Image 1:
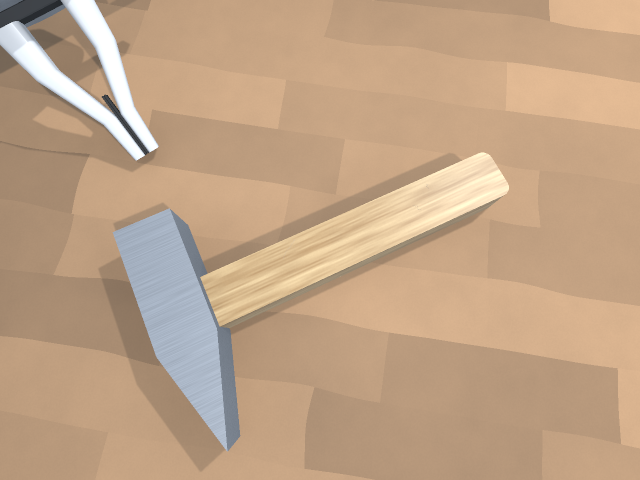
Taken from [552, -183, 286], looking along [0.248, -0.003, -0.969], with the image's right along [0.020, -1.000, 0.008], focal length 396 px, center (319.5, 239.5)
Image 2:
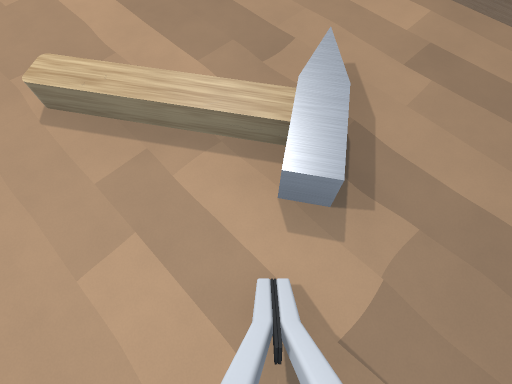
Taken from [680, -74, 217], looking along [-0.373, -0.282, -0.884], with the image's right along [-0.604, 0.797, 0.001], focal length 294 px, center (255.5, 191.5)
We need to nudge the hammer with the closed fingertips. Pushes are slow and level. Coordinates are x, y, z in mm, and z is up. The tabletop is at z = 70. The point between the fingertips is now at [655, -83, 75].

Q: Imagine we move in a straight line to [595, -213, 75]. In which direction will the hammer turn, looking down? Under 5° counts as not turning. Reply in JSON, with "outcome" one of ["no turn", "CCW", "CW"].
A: {"outcome": "CW"}
